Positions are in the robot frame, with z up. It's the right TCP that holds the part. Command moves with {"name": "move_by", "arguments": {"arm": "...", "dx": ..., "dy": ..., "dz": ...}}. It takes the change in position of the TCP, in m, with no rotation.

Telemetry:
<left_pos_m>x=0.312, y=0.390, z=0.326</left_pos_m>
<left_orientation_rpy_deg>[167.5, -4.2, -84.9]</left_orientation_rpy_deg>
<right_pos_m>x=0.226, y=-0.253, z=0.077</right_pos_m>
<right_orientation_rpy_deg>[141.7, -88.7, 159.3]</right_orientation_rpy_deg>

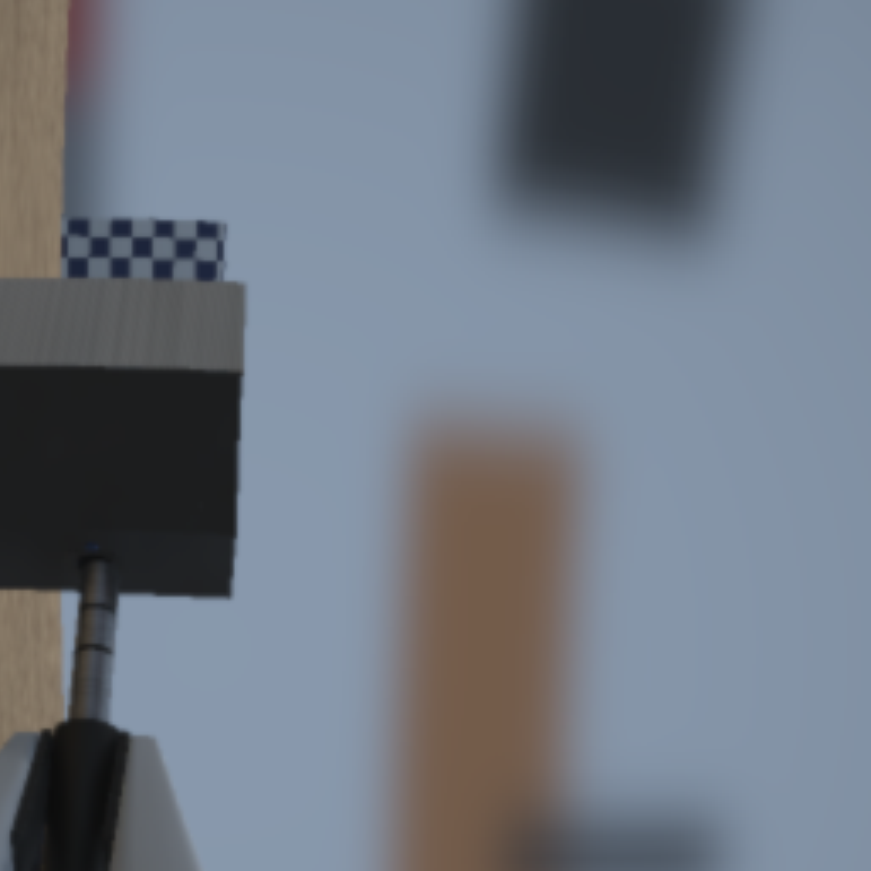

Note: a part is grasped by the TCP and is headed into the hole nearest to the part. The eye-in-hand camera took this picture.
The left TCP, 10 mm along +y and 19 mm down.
{"name": "move_by", "arguments": {"arm": "left", "dx": 0.000, "dy": 0.010, "dz": -0.019}}
